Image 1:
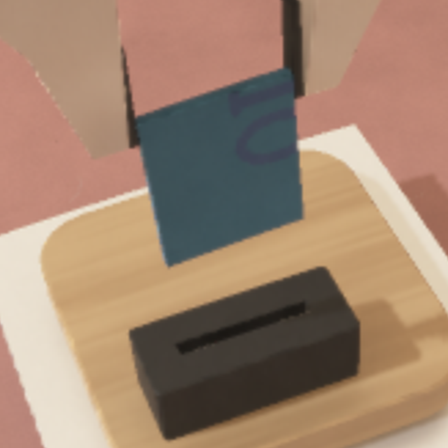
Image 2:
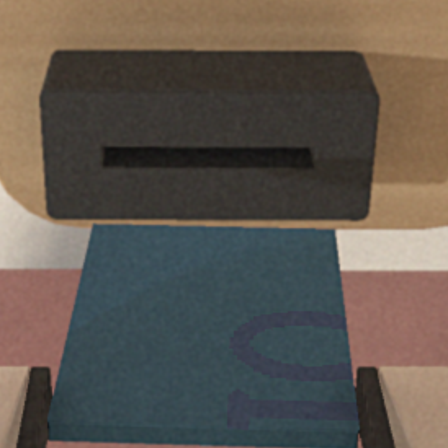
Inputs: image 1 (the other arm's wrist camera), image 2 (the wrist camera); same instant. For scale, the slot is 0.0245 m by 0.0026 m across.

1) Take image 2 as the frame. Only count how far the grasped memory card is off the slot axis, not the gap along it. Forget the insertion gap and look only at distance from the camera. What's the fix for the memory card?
Move it away from the camera.

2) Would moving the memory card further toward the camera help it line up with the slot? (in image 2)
No
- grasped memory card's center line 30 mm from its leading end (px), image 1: x=214, y=104
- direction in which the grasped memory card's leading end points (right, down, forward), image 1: [0.07, 0.49, 0.87]
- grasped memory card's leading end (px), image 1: x=234, y=239
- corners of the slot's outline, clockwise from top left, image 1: x=175, y=343, x=305, y=300, x=310, y=310, x=180, y=354
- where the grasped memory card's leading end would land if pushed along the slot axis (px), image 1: x=242, y=322
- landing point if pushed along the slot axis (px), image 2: x=209, y=150
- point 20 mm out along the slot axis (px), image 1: x=236, y=247
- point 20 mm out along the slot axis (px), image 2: x=212, y=238
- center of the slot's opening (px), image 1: x=243, y=326
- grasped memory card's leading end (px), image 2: x=213, y=234

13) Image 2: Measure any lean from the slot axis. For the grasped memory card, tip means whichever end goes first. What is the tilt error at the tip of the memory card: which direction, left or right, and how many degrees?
Right, 3°

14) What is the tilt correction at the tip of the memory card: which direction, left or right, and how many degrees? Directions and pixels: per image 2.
Left, 3°
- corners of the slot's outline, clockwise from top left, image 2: x=102, y=147, x=315, y=148, x=314, y=169, x=102, y=168

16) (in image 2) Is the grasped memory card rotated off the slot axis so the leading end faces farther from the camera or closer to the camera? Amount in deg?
closer, 2°

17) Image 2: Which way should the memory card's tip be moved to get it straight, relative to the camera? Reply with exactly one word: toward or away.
away
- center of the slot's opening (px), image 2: x=208, y=158
